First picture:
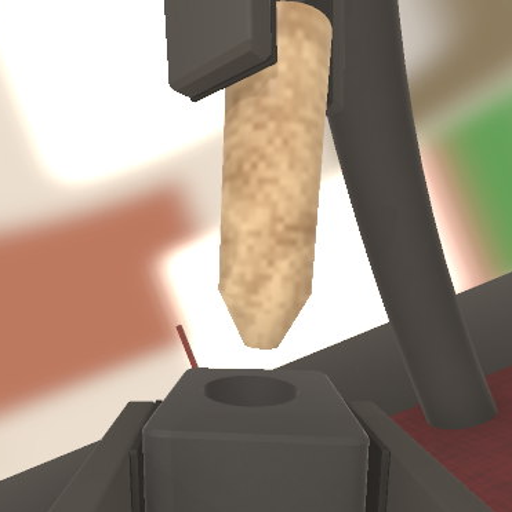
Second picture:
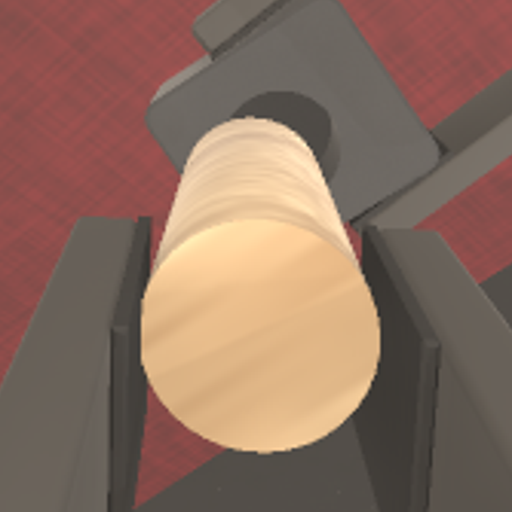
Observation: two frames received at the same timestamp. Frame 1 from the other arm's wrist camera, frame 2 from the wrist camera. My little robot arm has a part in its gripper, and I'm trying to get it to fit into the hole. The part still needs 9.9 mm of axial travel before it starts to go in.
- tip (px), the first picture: (261,345)
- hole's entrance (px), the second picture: (280,148)
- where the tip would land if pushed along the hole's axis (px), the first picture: (260,382)
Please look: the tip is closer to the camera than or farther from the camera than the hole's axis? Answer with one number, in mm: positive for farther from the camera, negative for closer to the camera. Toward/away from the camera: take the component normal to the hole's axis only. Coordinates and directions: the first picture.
5.3
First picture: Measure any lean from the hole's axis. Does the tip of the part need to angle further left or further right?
Further right
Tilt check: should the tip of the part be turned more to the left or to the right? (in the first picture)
right
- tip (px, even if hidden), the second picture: (251,166)
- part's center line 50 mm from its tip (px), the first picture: (272,136)
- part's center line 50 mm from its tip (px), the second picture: (254,261)
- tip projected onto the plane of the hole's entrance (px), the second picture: (250,152)
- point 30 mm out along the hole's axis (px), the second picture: (289,197)
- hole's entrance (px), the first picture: (250,389)
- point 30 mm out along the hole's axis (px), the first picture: (251,265)
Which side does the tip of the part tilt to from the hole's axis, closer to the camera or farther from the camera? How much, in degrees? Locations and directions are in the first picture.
farther, 2 deg
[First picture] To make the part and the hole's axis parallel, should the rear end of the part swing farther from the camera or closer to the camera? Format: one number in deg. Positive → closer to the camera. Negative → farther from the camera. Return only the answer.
-2
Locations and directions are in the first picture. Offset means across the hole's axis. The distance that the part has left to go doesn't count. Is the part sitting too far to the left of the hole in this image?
No
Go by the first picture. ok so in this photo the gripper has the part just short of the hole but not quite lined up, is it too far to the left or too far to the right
too far to the right
